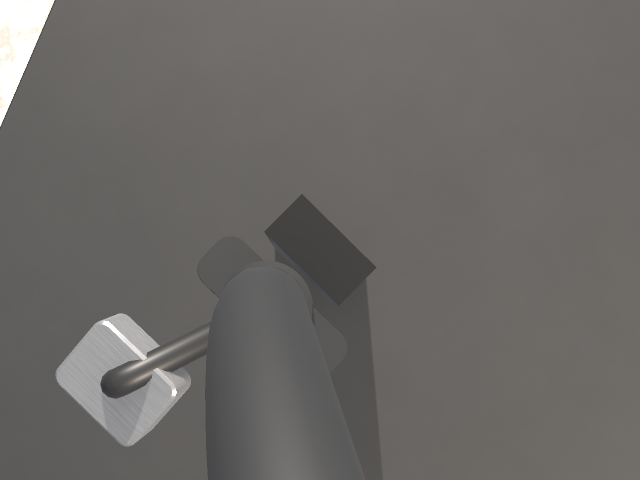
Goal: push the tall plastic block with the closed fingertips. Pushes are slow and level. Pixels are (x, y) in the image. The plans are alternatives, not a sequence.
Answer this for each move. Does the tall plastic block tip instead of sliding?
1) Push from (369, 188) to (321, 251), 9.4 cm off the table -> Yes.
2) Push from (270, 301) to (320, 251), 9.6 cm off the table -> Yes.
